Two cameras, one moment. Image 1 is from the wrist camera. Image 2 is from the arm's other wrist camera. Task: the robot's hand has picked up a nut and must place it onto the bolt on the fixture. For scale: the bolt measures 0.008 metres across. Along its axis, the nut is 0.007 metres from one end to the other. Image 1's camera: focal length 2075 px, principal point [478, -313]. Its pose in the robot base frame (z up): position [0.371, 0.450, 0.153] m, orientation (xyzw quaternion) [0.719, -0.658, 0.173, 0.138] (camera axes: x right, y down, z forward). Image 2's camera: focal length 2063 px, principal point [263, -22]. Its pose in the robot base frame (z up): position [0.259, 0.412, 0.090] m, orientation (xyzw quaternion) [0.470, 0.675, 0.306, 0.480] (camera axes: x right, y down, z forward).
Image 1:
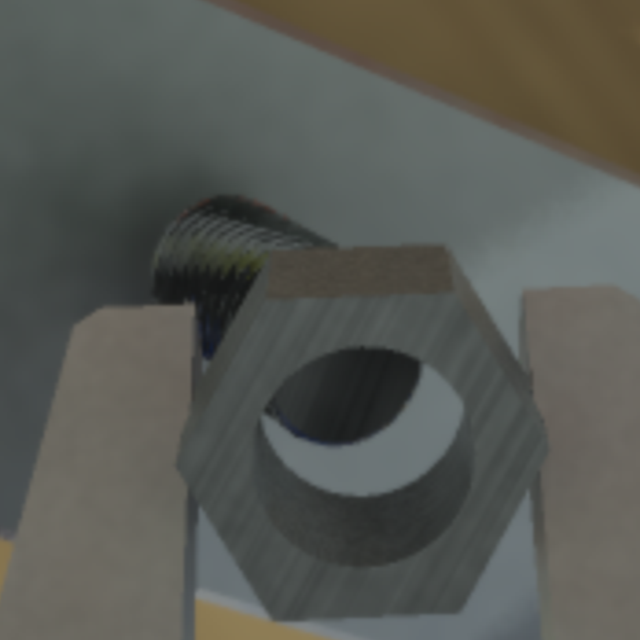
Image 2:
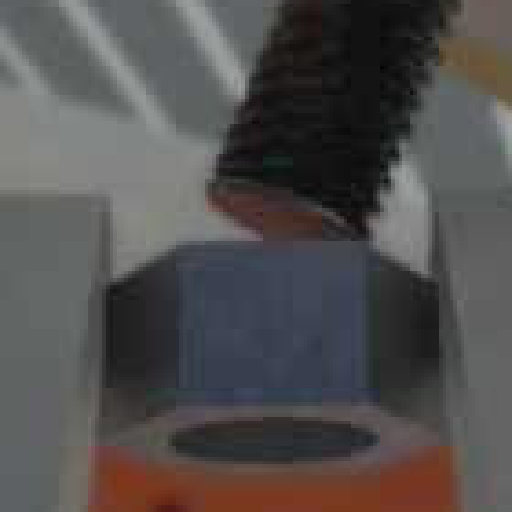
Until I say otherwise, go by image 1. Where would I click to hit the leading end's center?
[362, 393]
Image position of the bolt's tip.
[348, 358]
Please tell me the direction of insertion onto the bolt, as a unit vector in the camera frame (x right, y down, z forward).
[-0.43, 0.03, 0.90]
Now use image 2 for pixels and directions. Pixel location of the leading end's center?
[270, 283]
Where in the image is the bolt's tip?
[283, 225]
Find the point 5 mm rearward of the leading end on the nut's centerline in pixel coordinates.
[272, 399]
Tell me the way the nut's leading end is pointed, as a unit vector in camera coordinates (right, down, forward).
[-0.01, -0.91, 0.42]
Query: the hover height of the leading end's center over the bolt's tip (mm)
2.8
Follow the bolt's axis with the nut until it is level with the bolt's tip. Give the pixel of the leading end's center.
[293, 225]
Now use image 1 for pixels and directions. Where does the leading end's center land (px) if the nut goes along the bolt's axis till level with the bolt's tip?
[338, 376]
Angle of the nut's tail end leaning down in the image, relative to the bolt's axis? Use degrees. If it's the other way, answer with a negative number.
3
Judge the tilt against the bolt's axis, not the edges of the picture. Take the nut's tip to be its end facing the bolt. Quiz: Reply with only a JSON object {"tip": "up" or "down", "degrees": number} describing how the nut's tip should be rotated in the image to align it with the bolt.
{"tip": "down", "degrees": 3}
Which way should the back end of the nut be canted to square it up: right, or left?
It should be canted right.
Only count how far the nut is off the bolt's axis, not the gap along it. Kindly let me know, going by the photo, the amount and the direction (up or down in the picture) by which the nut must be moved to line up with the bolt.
Up, 0.7 mm
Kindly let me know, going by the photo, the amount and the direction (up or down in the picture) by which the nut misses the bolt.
Down, 0.7 mm
